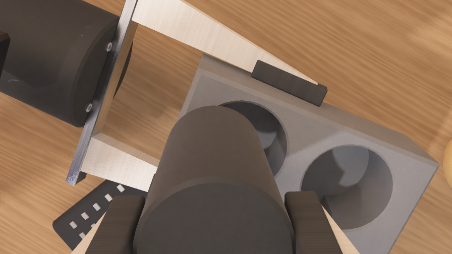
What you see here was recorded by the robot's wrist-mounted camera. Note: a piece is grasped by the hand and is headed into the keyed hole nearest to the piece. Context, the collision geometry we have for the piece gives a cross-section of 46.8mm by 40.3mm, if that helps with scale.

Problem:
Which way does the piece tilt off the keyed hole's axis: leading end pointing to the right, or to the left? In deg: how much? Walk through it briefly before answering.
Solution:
Leading end at (213, 151)
50 mm back along its center line: (214, 196)
If it were straight, that would be at (210, 204)
The difference has a component of 4.4 px to the right
At about 3.1 px/mm, that's 4.4 / 3.1 = 1.4 mm
Its back end leans asin(1.4 / 50) = 2° that way, so its leading end points to the left
=> 2 degrees left
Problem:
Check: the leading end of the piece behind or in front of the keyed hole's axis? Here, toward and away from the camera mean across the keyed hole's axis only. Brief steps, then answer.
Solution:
Leading end at (213, 151), keyed hole at (240, 148)
Gap along the axis ≈ 9.1 mm
Pushed straight in, it lands at (214, 144)
Its miss has a component of 4.4 px toward the viewer
Scale that way ≈ 2.12 px/mm
Offset = 4.4 / 2.12 = 2.1 mm
=> in front
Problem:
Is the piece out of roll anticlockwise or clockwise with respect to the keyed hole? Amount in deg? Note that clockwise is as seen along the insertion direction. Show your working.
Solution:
Across its leading end, its midline runs from (169, 177) to (258, 124)
Matched to the keyed hole, that would run from (194, 196) to (233, 103)
So it's rolled about 36° clockwise
=> 36 degrees clockwise
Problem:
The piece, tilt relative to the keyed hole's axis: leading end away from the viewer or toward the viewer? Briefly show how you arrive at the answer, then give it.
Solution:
Leading end at (213, 151)
50 mm back along its center line: (214, 196)
If it were straight, that would be at (210, 204)
The difference has a component of 7.5 px toward the viewer
At about 2.82 px/mm, that's 7.5 / 2.82 = 2.7 mm
Its back end leans asin(2.7 / 50) = 3° that way, so its leading end points away from the viewer
=> away
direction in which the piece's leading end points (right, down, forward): [-0.03, -0.24, 0.97]
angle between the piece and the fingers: 3 degrees
